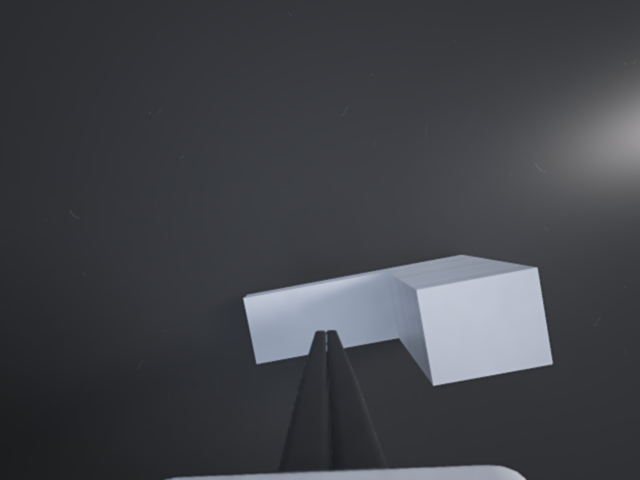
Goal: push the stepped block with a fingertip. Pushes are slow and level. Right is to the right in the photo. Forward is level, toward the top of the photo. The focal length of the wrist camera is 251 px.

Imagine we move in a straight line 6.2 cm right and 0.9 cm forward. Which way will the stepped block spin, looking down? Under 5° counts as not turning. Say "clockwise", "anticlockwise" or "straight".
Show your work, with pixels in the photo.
The push goes from (326, 338) to (442, 322).
In the photo, it goes mostly right.
The center of mass is at (418, 309). Projected to the push's height, it's at (432, 319).
The push's line passes through the center of mass.
Pushing right, through the center of mass, slides it with almost no turn.
Answer: straight

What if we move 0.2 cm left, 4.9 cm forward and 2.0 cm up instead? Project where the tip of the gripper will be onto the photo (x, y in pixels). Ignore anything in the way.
(321, 251)

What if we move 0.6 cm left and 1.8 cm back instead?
(314, 370)

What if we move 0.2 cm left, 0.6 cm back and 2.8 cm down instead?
(322, 329)

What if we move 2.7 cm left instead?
(275, 338)

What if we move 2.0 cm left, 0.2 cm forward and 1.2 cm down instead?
(291, 326)

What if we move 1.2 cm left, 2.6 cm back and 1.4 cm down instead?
(305, 372)

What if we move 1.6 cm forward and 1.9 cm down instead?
(325, 300)
